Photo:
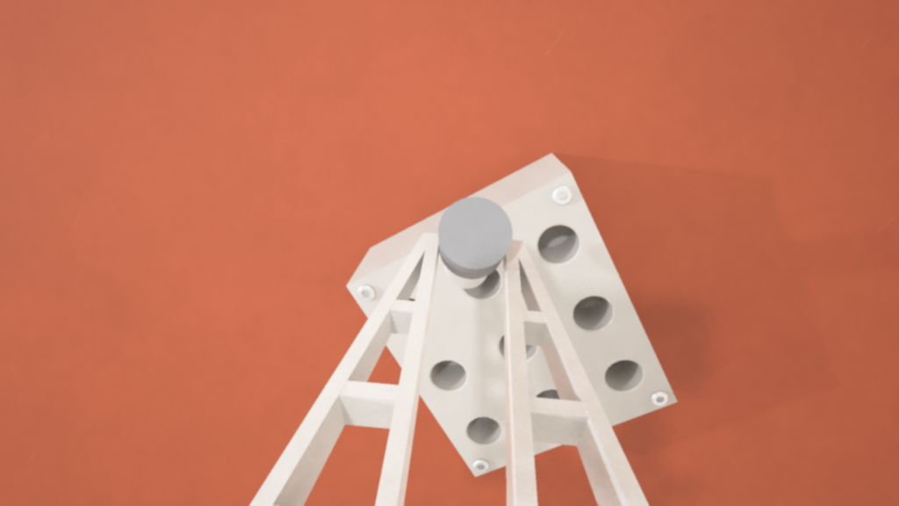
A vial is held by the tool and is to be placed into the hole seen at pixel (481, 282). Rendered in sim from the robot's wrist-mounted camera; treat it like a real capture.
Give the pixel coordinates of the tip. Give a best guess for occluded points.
(466,267)
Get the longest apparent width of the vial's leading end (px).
40
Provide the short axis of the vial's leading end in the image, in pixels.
39
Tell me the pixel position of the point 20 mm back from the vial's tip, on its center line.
(470,253)
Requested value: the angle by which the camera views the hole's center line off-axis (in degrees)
24
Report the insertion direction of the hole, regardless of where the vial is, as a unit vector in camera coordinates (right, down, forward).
[0.06, -0.35, 0.93]
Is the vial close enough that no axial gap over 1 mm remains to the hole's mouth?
no
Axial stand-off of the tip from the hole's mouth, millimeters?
22.6 mm
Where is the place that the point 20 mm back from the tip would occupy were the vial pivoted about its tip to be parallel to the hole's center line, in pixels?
(465,297)
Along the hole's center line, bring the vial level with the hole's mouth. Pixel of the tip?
(468,242)
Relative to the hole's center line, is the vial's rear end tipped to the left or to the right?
right
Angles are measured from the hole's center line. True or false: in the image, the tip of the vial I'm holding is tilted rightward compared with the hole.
False
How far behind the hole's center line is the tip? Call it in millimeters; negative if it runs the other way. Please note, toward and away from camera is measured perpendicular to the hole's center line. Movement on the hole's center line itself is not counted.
-14.9
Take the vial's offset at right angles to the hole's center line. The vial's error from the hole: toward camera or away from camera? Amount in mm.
Toward camera, 14.9 mm.
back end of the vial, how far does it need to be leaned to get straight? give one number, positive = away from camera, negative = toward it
+33°
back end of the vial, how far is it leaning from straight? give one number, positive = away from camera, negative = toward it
-33°
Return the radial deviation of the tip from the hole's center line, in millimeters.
15.7
